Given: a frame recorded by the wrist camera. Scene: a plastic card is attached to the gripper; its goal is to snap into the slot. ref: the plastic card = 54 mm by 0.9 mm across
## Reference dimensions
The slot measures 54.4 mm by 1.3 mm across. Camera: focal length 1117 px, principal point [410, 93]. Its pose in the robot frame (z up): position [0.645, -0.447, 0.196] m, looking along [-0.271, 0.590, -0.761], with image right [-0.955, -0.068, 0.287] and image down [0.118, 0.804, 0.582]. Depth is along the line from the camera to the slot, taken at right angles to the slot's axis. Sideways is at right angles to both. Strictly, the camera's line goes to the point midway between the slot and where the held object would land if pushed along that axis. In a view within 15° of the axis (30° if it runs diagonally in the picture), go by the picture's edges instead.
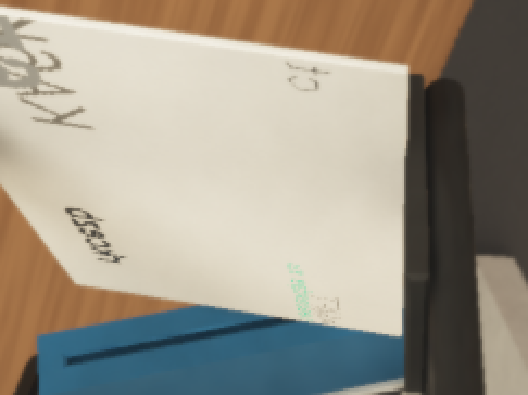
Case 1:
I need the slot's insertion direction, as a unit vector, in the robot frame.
[-0.17, 0.90, -0.39]
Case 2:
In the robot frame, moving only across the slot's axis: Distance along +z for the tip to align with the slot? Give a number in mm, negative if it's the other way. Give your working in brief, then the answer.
Move right ≈ -2.5 mm, along [-0.96, -0.23, -0.12]
Move to the far side ≈ -0.2 mm, along [0.20, -0.36, -0.91]
z: -2.5 × -0.12 + -0.2 × -0.91 = 0.5 mm
Answer: 0.5
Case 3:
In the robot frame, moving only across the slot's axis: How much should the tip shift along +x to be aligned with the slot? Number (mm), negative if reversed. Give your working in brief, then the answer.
Move right ≈ -2.5 mm, along [-0.96, -0.23, -0.12]
Move to the far side ≈ -0.2 mm, along [0.20, -0.36, -0.91]
x: -2.5 × -0.96 + -0.2 × 0.2 = 2.4 mm
Answer: 2.4
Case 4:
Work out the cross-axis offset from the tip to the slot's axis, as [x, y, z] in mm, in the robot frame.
[2.4, 0.6, 0.5]
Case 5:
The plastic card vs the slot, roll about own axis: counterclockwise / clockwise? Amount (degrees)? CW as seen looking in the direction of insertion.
21 degrees clockwise
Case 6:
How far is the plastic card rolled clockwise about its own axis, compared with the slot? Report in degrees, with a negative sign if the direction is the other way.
21
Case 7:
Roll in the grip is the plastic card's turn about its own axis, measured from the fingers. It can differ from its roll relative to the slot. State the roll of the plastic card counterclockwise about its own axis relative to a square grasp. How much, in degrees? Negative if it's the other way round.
-9
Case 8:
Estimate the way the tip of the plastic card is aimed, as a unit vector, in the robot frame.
[-0.17, 0.90, -0.39]
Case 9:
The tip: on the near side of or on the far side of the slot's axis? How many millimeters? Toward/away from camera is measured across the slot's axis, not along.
0.2 mm to the far side
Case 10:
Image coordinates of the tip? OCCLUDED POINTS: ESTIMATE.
[237, 307]
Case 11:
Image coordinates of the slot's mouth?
[229, 328]
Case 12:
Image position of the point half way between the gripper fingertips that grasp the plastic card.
[189, 132]
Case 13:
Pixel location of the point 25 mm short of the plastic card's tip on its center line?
[216, 253]
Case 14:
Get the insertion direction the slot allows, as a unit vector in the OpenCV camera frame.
[-0.01, 0.48, 0.88]
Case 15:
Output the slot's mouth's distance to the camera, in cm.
19.4 cm
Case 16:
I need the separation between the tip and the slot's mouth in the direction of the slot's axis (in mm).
7.5
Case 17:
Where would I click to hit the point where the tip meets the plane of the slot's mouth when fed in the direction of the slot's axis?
[243, 321]
